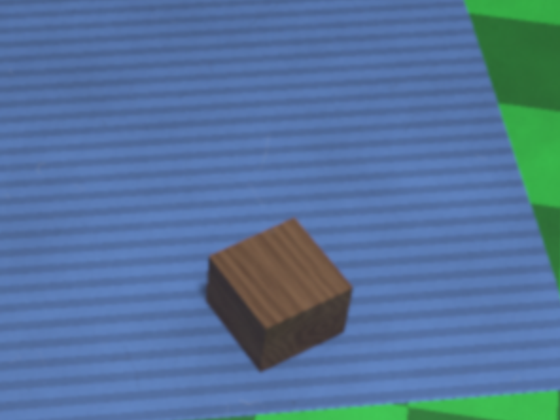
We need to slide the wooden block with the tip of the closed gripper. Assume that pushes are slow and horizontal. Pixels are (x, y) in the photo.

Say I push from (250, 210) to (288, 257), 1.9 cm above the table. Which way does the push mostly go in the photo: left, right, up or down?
down

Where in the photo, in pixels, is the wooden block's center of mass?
(277, 294)

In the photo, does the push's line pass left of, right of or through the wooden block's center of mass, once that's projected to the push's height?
Right of it

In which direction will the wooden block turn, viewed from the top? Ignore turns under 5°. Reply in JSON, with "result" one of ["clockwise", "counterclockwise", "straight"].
{"result": "clockwise"}
